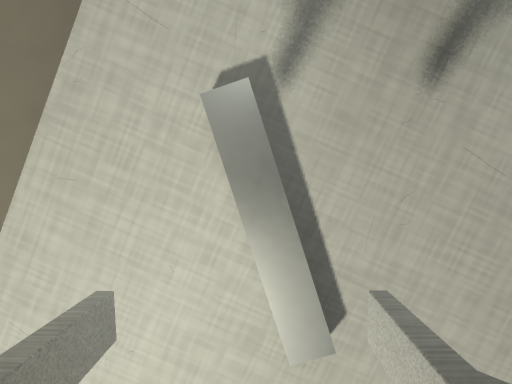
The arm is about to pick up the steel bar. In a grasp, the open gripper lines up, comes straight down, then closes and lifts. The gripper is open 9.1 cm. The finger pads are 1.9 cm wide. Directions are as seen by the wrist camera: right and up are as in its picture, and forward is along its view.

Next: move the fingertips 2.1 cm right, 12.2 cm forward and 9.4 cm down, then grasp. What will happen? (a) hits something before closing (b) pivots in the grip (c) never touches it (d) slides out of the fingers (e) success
c

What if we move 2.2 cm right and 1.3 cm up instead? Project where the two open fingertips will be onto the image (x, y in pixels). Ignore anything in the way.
(175, 279) and (429, 278)

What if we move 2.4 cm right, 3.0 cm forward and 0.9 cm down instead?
(198, 306) and (394, 306)

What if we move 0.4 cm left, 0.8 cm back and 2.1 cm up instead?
(90, 263) and (364, 262)

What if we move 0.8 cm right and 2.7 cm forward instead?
(162, 290) and (362, 289)
